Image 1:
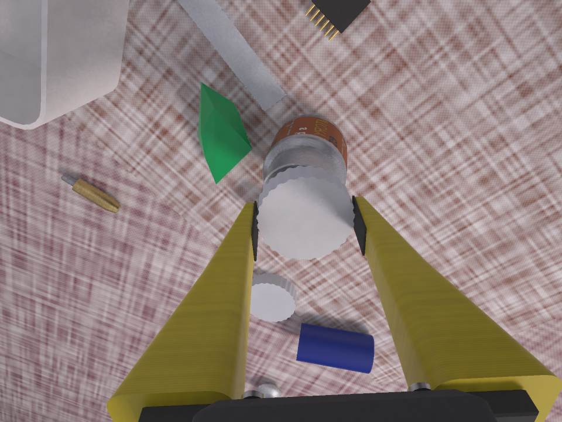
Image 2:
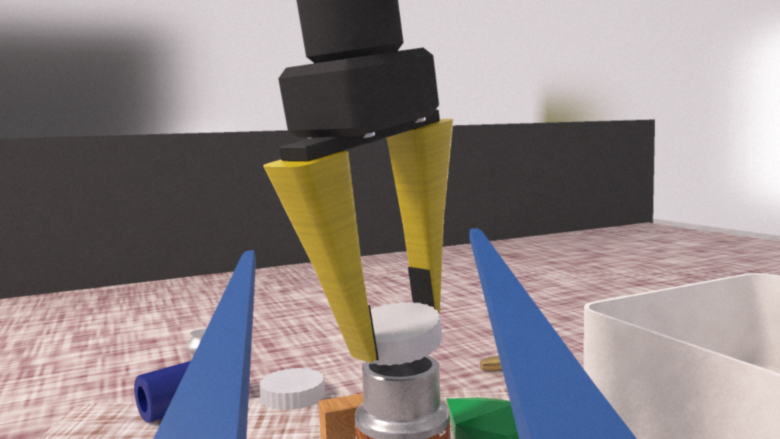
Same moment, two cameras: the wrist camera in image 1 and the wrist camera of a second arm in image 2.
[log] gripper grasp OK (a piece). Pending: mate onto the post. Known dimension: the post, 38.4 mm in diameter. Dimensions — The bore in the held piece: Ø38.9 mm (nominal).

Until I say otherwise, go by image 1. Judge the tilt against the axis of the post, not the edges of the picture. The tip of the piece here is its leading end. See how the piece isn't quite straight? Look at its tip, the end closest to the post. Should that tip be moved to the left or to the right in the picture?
Right

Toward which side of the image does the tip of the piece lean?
Left

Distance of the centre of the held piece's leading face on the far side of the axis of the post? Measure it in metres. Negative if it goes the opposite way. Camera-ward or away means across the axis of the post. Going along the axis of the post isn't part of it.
-0.003

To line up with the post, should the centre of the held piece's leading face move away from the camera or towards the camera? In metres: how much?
away, 0.003 m

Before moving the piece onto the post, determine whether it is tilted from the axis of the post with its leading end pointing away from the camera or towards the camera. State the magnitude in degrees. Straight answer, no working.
away, 3°
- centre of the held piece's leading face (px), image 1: (304, 208)
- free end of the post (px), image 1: (298, 198)
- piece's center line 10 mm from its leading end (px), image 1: (305, 219)
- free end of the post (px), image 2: (400, 364)
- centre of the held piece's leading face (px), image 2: (397, 342)
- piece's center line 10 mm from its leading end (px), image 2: (395, 323)
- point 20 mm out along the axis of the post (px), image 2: (399, 325)
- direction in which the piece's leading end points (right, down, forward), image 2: [0.14, 0.96, 0.26]
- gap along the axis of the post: 0.013 m
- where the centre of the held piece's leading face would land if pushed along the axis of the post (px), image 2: (398, 368)
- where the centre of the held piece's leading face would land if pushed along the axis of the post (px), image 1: (306, 194)

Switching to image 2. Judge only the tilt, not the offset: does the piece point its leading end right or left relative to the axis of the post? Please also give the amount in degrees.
right, 6°
